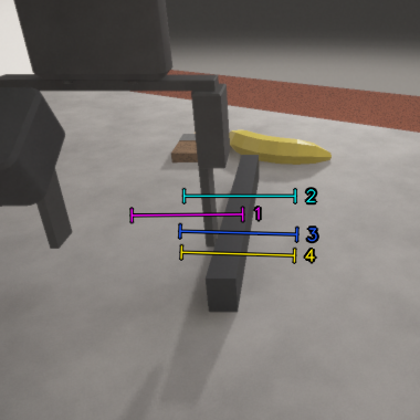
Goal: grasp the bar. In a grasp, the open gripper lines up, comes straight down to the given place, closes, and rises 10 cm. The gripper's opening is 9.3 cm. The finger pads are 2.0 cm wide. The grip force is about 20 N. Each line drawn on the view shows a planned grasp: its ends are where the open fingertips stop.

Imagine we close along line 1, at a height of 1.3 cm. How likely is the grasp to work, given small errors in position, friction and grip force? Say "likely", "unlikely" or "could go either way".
unlikely
